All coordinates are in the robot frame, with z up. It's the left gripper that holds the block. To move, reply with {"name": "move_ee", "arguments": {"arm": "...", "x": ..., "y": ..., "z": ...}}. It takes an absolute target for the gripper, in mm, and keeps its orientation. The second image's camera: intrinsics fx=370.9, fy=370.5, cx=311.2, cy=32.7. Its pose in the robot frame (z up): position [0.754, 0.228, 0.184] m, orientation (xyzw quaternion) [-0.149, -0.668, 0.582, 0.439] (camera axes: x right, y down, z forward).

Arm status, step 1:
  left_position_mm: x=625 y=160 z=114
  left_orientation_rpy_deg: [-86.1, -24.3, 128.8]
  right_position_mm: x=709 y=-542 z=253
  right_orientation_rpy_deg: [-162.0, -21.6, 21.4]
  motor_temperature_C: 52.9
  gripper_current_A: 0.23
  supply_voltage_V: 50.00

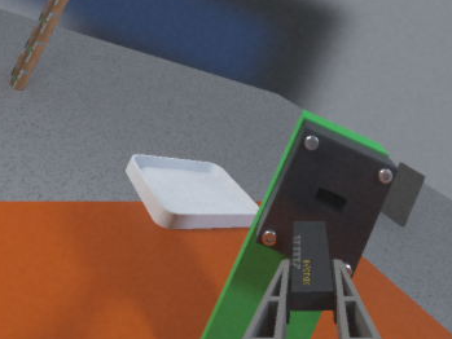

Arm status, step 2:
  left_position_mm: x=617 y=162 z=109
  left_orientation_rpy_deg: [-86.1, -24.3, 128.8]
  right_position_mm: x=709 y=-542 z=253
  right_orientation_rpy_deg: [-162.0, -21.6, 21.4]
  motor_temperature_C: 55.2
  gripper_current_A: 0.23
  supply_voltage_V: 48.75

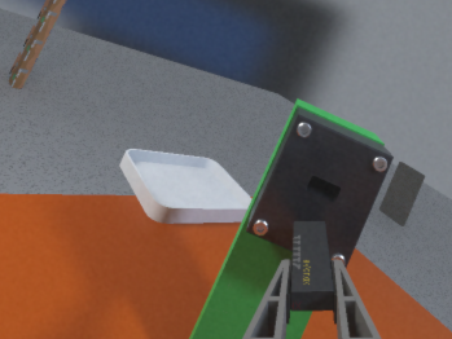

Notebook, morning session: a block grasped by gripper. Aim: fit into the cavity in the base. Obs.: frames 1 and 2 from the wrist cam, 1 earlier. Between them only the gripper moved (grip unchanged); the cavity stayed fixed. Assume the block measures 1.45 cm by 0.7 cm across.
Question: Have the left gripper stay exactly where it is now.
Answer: {"name": "move_ee", "arguments": {"arm": "left", "x": 617, "y": 162, "z": 109}}

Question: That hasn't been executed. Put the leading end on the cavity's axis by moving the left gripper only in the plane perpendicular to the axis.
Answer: {"name": "move_ee", "arguments": {"arm": "left", "x": 617, "y": 162, "z": 126}}
